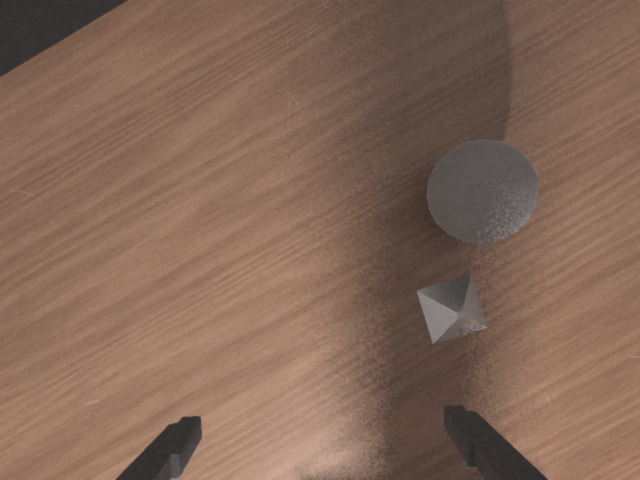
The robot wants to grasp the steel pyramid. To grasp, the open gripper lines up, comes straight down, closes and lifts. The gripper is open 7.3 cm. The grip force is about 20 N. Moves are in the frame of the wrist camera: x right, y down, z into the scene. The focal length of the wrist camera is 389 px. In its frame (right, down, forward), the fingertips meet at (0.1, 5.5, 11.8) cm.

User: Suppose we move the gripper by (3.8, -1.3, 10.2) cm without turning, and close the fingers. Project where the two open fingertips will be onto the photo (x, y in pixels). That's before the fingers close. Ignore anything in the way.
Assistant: (323, 317) and (453, 311)

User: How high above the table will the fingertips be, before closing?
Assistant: 0.7 cm

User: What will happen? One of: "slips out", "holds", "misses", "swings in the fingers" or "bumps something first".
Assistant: bumps something first
